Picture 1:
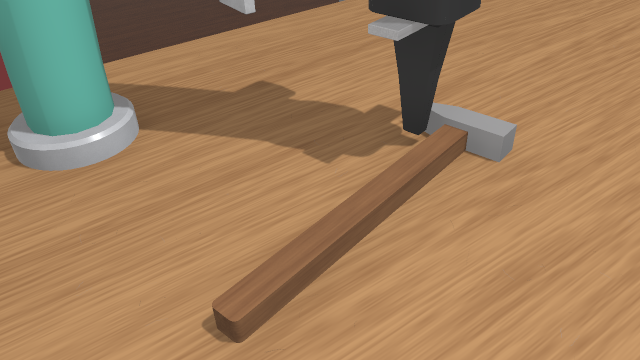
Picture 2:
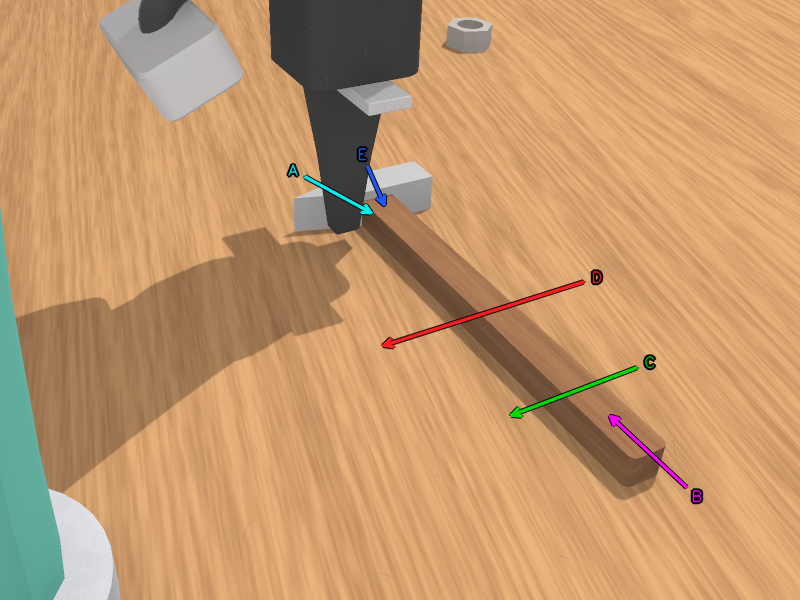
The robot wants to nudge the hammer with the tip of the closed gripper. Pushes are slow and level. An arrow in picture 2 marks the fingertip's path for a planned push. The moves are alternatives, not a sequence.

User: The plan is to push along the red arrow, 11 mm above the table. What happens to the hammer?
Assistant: It slides, and turns clockwise by about 35° (seen from above).

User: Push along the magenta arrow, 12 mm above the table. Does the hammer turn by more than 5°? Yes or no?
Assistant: No

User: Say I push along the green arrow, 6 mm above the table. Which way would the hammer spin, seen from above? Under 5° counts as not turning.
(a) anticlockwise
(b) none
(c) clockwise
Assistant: c
